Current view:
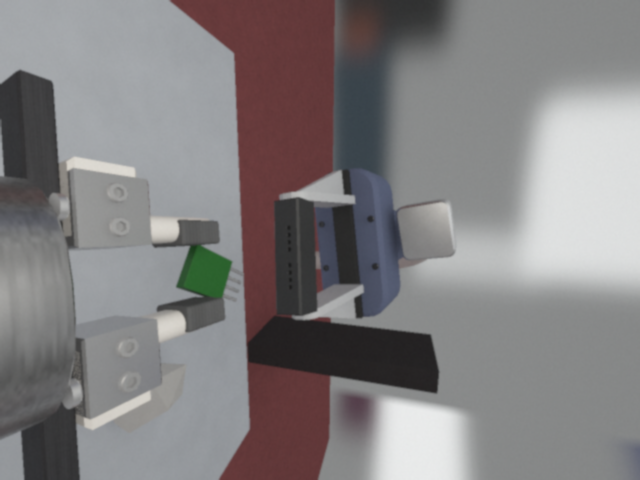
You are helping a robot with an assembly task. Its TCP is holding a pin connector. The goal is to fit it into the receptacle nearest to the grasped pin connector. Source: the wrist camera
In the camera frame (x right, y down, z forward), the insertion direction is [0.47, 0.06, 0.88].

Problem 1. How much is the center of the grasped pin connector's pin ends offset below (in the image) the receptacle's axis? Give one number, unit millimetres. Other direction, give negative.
2.6

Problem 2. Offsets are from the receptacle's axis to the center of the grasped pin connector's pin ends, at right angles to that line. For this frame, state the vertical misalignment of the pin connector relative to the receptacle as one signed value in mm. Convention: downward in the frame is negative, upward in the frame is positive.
-2.6 mm

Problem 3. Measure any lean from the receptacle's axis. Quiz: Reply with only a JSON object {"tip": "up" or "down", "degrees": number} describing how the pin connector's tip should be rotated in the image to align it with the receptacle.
{"tip": "up", "degrees": 21.2}

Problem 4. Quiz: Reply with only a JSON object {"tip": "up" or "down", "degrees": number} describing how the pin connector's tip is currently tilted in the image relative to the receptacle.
{"tip": "down", "degrees": 21.2}

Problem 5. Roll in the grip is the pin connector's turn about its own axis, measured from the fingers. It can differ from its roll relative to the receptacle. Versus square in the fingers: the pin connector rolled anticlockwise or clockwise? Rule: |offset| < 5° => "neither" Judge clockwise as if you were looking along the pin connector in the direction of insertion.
neither

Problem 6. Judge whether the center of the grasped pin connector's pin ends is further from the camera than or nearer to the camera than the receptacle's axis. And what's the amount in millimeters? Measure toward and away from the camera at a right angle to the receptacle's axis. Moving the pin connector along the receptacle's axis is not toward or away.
Further, 3.8 mm

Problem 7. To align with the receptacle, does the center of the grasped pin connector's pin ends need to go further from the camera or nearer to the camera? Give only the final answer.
Nearer

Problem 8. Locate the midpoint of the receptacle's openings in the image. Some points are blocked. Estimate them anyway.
(289, 276)

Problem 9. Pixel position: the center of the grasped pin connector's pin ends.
(239, 287)

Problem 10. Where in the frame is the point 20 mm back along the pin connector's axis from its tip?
(198, 270)

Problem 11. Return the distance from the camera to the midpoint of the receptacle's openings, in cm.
14.4 cm

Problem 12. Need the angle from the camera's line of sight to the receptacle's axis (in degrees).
34.2°

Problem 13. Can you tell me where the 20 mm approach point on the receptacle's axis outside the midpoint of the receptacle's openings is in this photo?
(263, 278)

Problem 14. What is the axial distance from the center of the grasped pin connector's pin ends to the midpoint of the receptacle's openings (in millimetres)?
30.3 mm

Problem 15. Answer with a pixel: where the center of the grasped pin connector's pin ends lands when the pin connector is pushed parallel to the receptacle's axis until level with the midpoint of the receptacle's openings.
(283, 282)

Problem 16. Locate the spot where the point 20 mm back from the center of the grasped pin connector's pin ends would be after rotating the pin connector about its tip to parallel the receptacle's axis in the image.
(196, 291)
